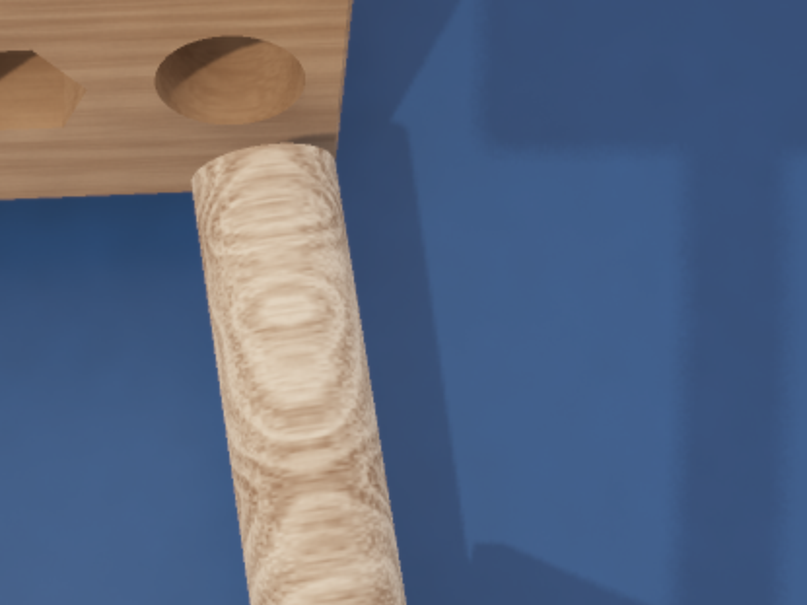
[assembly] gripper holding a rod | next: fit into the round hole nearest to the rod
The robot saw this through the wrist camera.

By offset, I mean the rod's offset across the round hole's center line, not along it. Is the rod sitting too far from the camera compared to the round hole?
Yes
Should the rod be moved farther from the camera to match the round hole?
No
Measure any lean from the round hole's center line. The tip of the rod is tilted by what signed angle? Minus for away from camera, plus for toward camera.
+7.2°
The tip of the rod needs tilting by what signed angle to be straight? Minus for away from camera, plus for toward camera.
-7.2°
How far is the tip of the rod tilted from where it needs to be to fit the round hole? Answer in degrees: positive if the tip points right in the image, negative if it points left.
-6.2°
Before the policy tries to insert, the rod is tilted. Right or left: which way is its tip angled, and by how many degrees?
Left, 6.2 degrees
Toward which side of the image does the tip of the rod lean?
Left
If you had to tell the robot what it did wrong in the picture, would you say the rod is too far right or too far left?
I'd say it's too far right.
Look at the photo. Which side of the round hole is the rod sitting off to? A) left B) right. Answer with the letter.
B
